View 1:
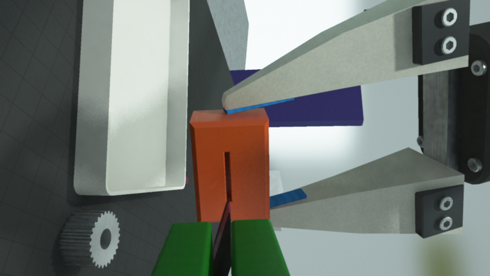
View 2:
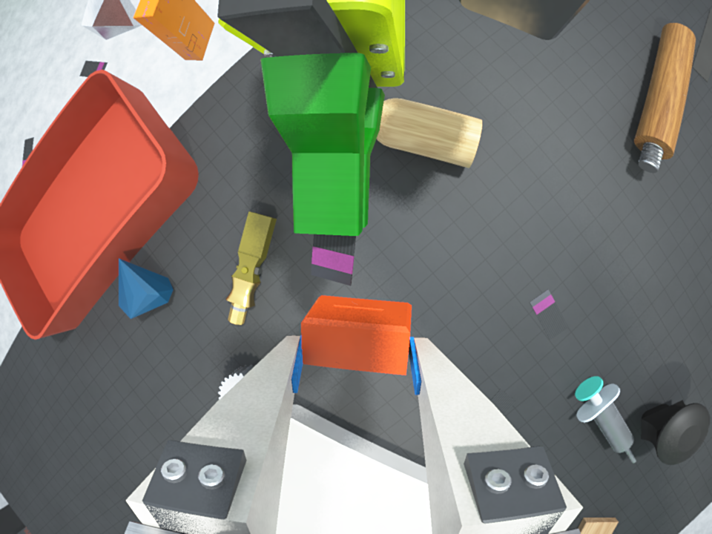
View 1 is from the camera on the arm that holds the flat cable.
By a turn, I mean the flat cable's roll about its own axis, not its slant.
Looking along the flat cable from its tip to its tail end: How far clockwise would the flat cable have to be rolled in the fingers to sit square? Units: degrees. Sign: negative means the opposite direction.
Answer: 19
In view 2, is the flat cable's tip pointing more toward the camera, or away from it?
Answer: Away
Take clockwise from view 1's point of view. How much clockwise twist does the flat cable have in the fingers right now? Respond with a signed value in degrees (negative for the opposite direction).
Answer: 19
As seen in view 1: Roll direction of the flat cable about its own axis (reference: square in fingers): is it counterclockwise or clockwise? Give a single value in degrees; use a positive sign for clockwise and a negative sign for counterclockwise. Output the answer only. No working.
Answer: 19
